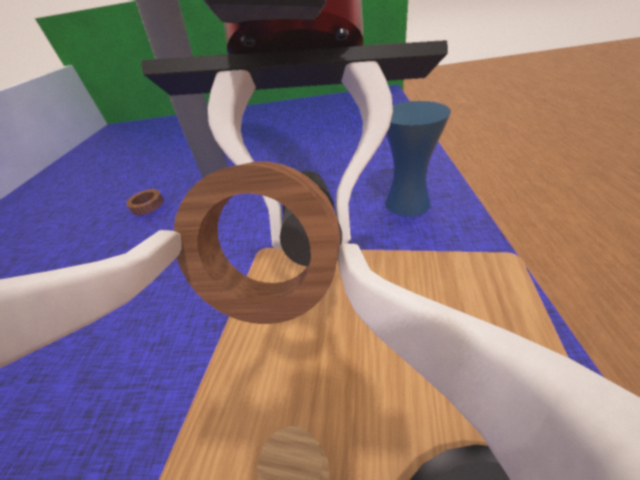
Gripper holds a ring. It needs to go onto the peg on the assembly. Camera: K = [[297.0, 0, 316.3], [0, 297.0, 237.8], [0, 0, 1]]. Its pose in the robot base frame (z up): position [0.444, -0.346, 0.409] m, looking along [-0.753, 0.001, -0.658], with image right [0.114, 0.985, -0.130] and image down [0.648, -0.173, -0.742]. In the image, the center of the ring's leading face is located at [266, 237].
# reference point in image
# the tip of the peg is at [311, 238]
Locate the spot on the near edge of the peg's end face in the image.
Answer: [314, 207]

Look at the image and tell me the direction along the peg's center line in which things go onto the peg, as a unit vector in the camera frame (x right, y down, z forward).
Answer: [-0.05, -0.33, 0.94]

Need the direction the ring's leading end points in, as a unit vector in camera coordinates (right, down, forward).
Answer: [0.13, -0.32, 0.94]

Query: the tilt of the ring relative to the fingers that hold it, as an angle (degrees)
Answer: 10°

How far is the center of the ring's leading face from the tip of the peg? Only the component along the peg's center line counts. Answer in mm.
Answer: 26 mm

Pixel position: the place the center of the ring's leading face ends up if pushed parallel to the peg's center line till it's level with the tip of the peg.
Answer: [273, 215]

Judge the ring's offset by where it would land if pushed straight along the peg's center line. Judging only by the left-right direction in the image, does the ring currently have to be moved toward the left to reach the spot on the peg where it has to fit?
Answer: No

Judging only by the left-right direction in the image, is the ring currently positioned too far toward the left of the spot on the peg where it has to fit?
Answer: Yes

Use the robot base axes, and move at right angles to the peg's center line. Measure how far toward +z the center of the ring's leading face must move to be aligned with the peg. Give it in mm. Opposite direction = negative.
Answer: -11

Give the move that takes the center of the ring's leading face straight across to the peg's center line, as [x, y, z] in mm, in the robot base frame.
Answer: [4.5, 12.8, -11.1]

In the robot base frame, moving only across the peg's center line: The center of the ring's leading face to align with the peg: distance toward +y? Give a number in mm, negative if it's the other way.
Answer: 13

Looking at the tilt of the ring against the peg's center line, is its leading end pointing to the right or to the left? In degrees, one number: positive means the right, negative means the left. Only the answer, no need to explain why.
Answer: 10

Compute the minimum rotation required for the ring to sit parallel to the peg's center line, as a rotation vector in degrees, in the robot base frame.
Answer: [-4, 2, 9]

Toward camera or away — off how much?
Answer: 8 mm toward the camera.

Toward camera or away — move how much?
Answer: 8 mm away from the camera.

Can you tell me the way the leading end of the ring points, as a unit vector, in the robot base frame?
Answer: [-0.90, 0.18, -0.40]
